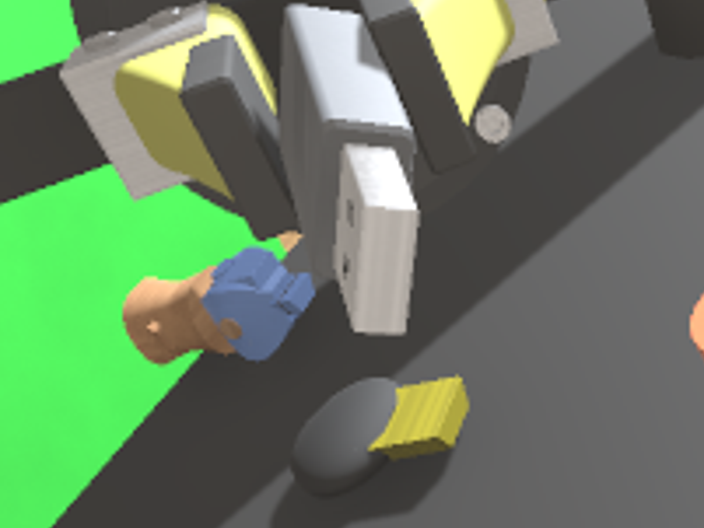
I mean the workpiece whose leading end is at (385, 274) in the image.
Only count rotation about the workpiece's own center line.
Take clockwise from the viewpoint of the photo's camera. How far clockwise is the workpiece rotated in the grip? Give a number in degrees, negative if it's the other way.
+28.8

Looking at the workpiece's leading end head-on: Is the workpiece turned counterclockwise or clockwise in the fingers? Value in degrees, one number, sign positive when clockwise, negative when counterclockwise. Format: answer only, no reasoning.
+28.8

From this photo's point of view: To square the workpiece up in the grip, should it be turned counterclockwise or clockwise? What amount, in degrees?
Counterclockwise, 28.8 deg

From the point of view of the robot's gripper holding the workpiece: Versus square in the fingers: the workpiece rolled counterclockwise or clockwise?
Counterclockwise
